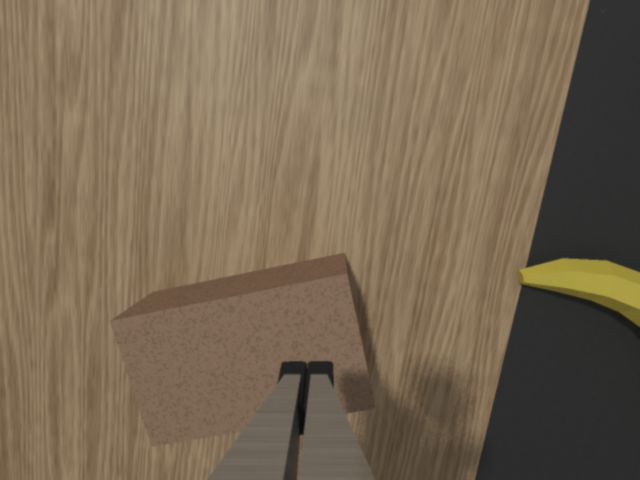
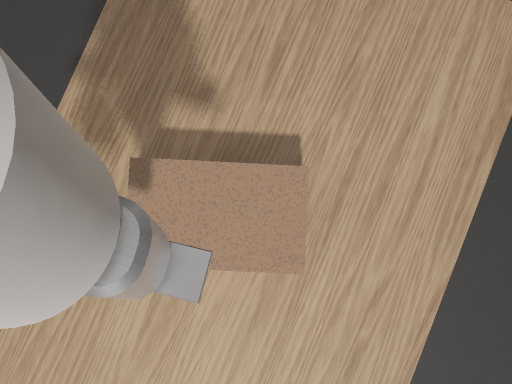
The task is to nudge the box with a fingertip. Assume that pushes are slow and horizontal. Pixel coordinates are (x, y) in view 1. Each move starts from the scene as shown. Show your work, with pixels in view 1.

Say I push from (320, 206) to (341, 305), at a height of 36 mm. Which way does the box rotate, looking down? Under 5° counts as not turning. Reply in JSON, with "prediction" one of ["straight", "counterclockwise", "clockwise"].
Center of mass: (253, 344)
Looking along the push, its line passes 60 mm left of the center of mass.
Pushing on the left turns it clockwise.
Answer: {"prediction": "clockwise"}

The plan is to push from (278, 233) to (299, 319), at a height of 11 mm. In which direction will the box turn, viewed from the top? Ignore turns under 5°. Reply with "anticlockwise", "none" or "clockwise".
Center of mass: (253, 344)
Looking along the push, its line passes 29 mm left of the center of mass.
Pushing on the left turns it clockwise.
Answer: clockwise

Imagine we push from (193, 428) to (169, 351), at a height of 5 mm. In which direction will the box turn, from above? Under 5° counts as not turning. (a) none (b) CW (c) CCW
Center of mass: (253, 344)
Looking along the push, its line passes 65 mm left of the center of mass.
Pushing on the left turns it clockwise.
Answer: b

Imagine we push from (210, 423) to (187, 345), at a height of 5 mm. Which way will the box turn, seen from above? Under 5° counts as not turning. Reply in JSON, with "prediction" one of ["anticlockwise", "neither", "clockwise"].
Center of mass: (253, 344)
Looking along the push, its line passes 52 mm left of the center of mass.
Pushing on the left turns it clockwise.
Answer: {"prediction": "clockwise"}
